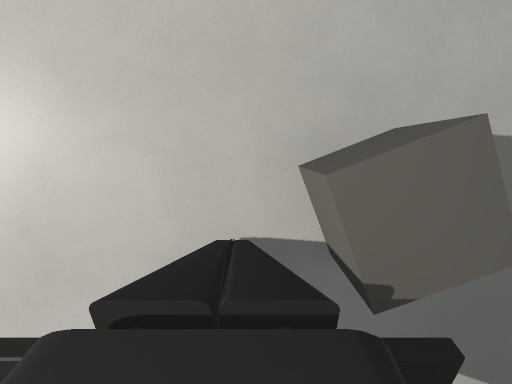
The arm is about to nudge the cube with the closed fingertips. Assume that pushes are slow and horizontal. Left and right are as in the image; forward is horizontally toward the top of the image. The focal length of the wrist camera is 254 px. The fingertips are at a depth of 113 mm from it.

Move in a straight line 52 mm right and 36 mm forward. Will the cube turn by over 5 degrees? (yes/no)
yes
